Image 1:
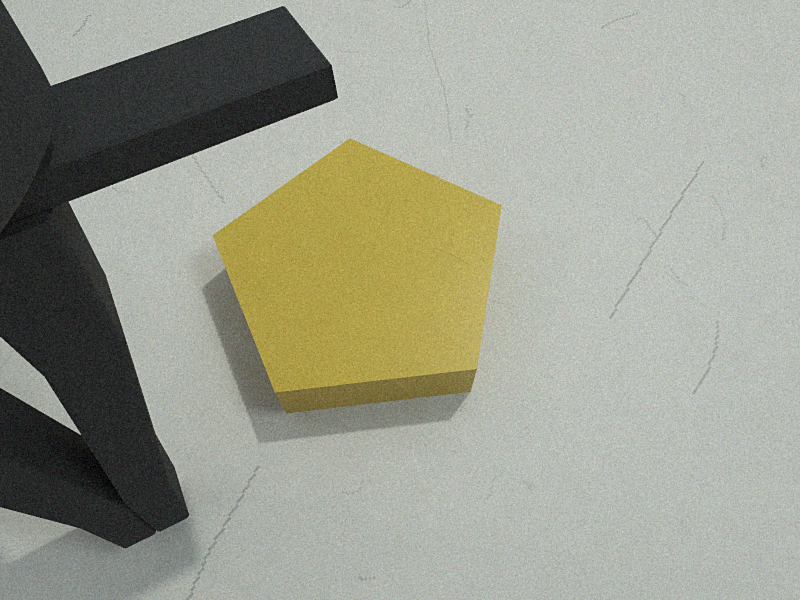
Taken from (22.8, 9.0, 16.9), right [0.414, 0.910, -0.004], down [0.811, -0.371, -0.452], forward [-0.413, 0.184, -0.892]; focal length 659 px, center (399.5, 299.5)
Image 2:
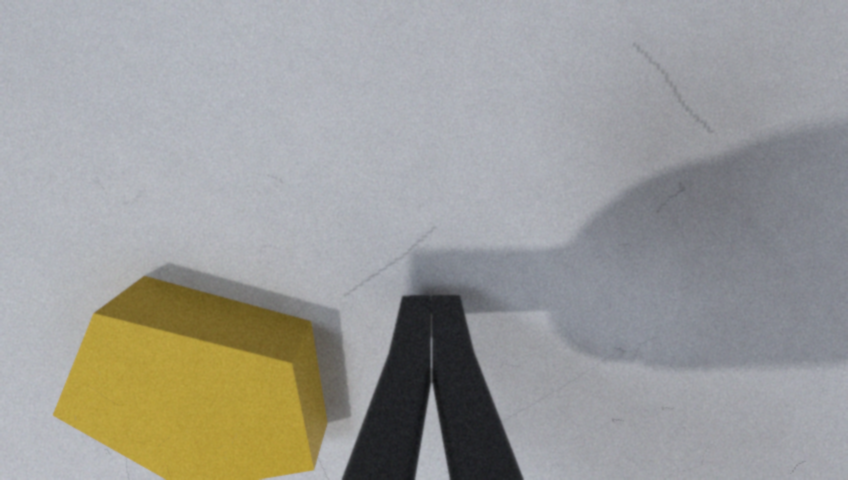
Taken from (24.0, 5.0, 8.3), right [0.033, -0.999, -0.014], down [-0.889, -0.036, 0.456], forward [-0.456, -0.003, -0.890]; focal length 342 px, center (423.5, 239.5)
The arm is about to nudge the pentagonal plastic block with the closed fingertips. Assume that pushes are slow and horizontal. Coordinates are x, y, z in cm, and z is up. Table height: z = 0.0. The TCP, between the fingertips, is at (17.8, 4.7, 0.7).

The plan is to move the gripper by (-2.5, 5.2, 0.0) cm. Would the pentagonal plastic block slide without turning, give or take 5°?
Yes
